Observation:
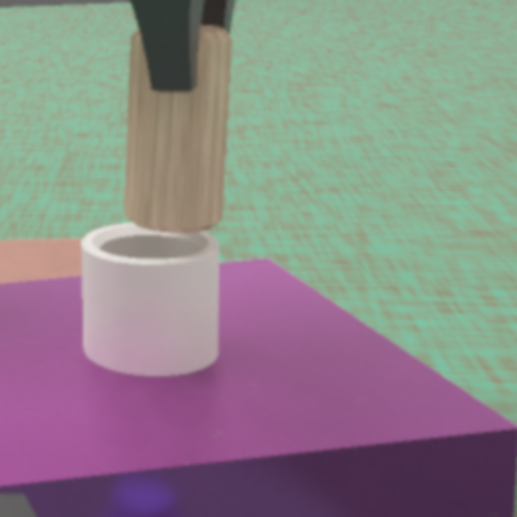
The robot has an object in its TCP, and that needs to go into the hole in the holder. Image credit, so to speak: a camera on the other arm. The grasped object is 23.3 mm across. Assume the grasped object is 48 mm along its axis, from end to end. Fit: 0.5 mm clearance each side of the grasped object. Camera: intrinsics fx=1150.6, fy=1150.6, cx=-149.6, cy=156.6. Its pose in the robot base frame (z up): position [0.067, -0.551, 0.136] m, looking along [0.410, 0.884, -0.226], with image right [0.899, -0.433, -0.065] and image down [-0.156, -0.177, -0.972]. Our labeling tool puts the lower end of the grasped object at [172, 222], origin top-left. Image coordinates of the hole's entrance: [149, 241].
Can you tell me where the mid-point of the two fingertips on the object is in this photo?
[190, 80]
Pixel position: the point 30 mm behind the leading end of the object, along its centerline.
[177, 102]
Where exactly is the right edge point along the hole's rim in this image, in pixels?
[200, 242]
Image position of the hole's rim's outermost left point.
[99, 240]
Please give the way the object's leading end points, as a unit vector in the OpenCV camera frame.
[0.02, 0.98, 0.21]
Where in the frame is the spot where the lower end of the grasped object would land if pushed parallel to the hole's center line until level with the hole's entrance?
[172, 243]
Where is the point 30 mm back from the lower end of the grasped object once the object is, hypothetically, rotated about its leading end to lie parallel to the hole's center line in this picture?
[172, 102]
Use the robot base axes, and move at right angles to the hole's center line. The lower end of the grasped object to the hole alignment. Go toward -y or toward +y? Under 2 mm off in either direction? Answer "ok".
+y
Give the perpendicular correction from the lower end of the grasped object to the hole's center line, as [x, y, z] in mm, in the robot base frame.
[-3.6, 4.3, 0.0]
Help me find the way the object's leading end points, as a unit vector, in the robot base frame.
[-0.05, 0.01, -1.00]
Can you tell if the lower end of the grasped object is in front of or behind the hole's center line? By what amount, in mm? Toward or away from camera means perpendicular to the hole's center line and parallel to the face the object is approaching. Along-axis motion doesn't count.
in front, 1.0 mm
